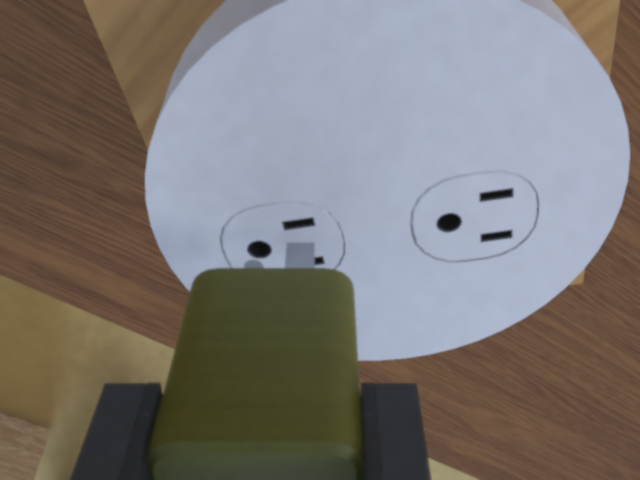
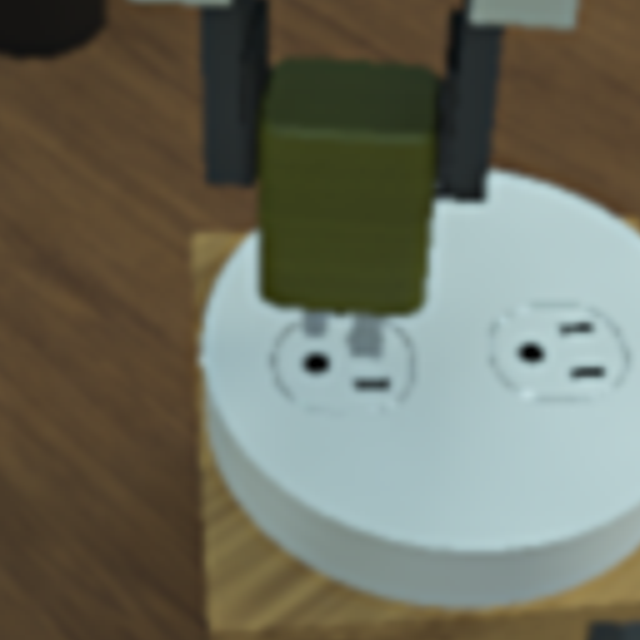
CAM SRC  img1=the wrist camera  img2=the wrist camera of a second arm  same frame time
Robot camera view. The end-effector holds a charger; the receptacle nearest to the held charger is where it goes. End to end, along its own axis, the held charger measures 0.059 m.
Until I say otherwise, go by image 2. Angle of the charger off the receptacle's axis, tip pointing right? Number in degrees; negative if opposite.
1
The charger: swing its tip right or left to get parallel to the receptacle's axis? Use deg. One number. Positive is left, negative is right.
1
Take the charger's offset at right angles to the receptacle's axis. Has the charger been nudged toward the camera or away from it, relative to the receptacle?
Away from it
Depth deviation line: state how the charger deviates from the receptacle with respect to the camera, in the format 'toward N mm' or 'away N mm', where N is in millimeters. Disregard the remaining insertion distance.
away 1 mm
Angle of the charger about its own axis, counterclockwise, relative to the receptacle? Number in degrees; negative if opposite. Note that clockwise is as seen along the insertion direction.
-10
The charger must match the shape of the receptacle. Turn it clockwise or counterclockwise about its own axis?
Counterclockwise
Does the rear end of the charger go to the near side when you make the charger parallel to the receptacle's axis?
Yes
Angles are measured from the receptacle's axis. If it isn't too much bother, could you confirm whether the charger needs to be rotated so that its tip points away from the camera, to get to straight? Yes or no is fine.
Yes
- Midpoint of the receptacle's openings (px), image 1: [283, 246]
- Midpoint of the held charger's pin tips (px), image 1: [279, 266]
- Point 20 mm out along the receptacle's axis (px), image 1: [280, 308]
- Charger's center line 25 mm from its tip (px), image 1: [272, 344]
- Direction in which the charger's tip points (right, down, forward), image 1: [0.00, -0.58, 0.81]
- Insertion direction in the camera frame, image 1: [-0.02, -0.67, 0.75]
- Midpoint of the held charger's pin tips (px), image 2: [343, 334]
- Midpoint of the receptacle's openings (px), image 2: [344, 362]
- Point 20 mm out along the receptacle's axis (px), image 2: [347, 297]
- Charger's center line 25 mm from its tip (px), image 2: [346, 239]
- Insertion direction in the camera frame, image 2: [-0.06, 0.69, 0.72]
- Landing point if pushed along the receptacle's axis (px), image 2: [341, 358]
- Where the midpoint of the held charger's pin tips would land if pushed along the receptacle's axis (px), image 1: [280, 243]
